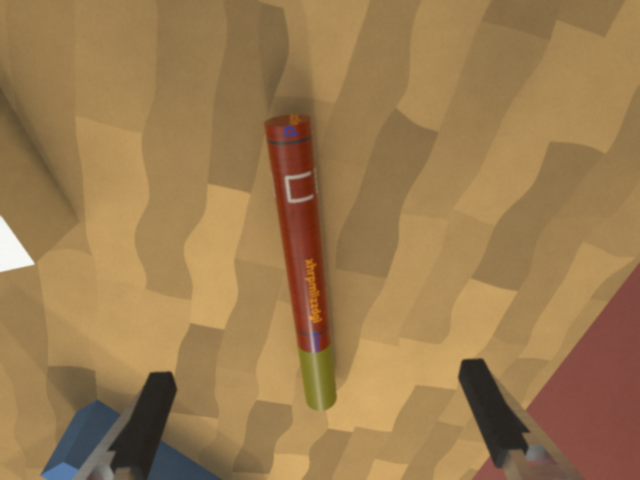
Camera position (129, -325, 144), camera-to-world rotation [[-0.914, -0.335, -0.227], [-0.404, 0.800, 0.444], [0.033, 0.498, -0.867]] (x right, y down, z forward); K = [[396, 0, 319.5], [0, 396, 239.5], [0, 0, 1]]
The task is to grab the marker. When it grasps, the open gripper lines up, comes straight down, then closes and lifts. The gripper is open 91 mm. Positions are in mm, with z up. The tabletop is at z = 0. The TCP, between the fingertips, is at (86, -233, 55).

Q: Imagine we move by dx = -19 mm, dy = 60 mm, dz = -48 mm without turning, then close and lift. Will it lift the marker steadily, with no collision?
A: Yes

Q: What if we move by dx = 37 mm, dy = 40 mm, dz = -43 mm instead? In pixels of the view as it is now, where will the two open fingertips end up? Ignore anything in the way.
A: (97, 339) and (305, 331)

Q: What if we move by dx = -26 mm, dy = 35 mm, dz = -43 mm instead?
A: (237, 369) and (431, 360)

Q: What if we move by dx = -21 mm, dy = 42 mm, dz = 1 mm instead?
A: (203, 469) and (445, 458)
